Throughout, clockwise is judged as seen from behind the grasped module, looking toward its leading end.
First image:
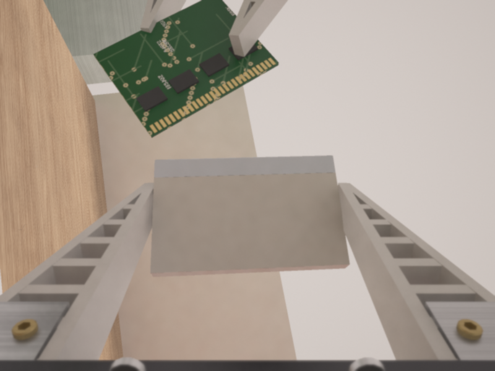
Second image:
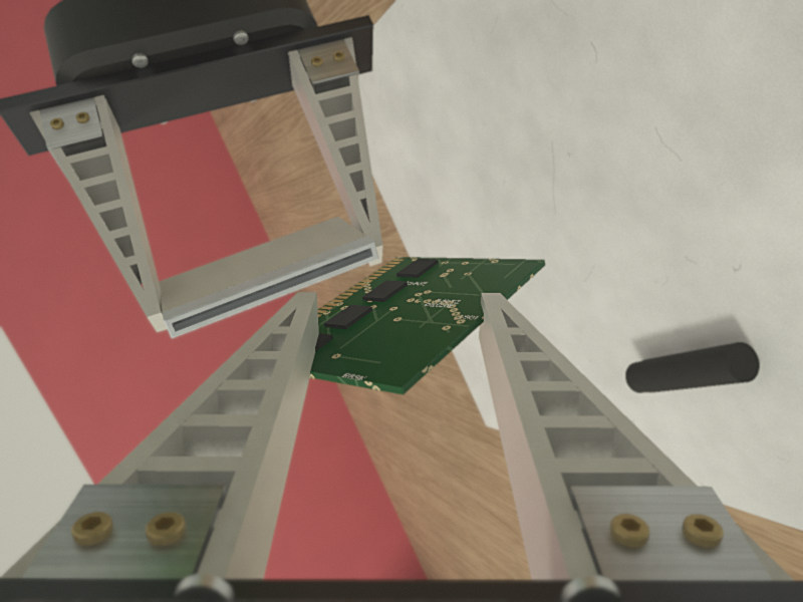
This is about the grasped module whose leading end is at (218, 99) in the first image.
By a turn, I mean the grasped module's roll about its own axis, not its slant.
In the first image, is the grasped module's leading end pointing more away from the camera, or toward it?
Toward
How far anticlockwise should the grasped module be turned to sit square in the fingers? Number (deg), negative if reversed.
-22
